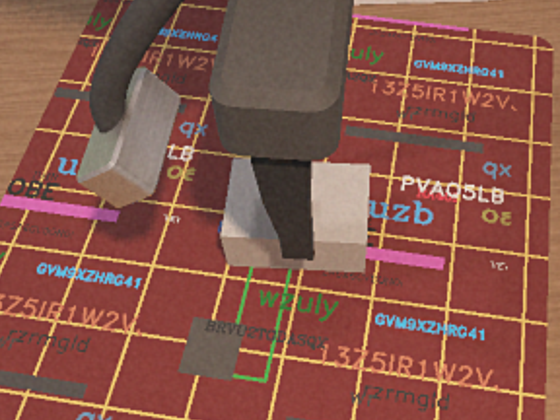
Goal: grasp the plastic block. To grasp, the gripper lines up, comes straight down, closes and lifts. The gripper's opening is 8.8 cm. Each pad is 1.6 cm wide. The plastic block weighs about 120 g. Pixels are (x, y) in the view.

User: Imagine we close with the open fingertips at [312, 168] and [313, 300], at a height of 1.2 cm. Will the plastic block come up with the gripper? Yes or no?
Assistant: Yes
